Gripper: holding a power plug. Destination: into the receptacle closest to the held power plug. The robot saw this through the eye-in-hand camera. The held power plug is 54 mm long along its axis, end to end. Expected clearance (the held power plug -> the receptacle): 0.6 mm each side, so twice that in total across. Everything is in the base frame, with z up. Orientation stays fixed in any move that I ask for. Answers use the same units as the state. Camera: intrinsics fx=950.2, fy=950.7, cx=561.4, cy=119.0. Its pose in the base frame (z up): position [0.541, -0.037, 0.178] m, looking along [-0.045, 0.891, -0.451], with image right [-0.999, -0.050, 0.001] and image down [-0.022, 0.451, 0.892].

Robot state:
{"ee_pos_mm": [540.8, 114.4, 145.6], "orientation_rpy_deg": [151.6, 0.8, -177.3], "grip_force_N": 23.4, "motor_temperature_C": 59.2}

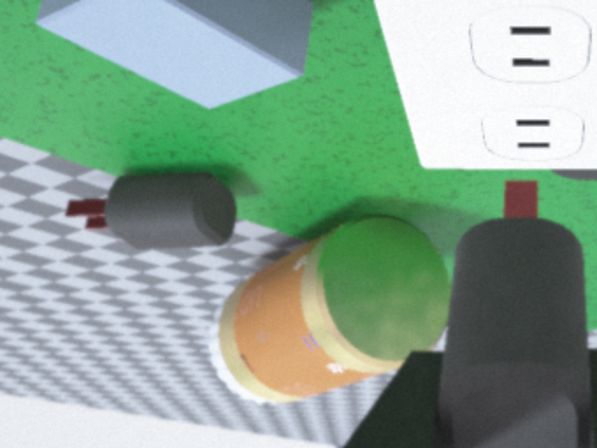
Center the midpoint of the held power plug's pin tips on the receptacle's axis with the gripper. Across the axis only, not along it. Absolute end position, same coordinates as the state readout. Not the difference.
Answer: [539.8, 112.5, 145.6]

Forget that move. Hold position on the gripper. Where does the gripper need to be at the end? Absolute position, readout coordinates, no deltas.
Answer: [540.8, 114.4, 145.6]
